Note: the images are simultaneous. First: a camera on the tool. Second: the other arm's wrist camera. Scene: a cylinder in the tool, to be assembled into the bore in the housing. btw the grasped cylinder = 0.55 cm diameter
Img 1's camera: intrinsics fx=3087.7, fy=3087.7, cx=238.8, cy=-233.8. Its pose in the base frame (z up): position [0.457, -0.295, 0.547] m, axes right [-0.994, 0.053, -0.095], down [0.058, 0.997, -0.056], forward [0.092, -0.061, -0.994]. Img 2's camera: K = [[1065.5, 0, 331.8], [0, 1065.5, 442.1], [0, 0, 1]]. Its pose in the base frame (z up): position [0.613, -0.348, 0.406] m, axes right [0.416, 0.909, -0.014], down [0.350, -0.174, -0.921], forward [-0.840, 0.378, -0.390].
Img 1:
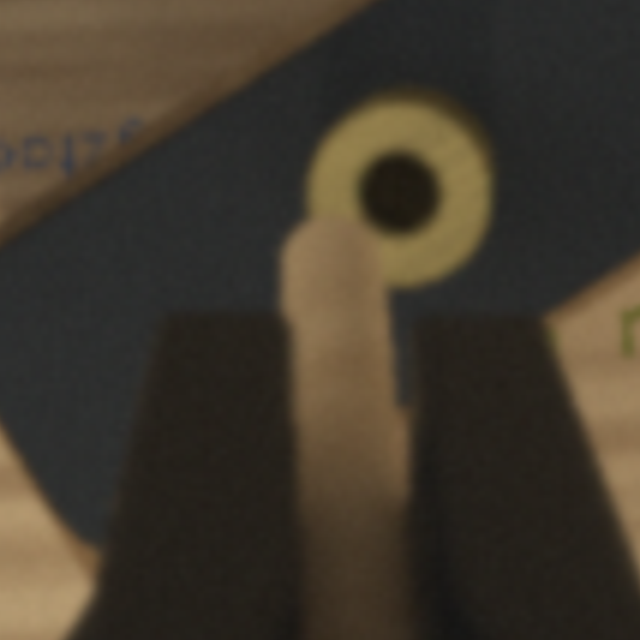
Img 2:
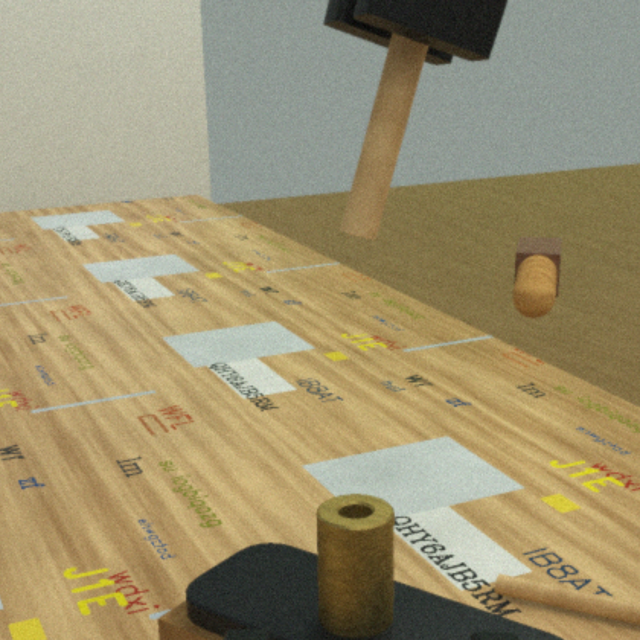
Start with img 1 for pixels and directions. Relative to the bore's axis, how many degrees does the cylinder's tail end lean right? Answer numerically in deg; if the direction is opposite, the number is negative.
5
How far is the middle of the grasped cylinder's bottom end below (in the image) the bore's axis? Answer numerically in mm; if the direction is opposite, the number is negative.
-0.1
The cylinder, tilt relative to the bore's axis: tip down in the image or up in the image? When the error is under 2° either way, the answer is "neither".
up
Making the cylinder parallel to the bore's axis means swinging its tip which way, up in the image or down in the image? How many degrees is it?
down, 19°
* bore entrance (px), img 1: (398, 194)
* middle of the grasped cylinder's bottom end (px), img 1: (332, 259)
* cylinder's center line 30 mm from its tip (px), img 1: (349, 534)
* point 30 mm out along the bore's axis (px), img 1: (377, 233)
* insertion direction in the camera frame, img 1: [0.09, 0.06, 0.99]
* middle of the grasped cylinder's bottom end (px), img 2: (357, 235)
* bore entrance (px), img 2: (355, 509)
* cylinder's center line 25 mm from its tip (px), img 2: (402, 67)
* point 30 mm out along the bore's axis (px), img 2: (354, 339)
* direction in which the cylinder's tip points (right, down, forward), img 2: [-0.26, 0.95, 0.18]
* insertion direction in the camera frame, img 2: [0.01, 0.92, 0.39]
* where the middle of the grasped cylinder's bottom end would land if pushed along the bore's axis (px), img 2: (358, 514)
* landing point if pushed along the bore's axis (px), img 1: (375, 192)
